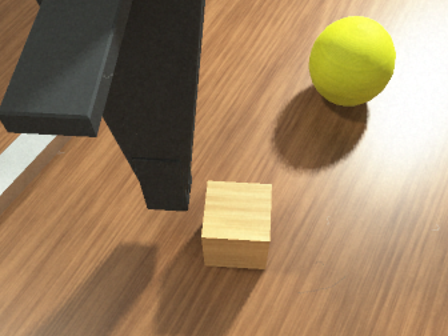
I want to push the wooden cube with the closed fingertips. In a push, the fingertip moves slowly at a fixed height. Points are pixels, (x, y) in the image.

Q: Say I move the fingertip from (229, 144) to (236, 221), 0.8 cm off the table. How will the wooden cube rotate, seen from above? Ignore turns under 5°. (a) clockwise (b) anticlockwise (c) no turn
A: c
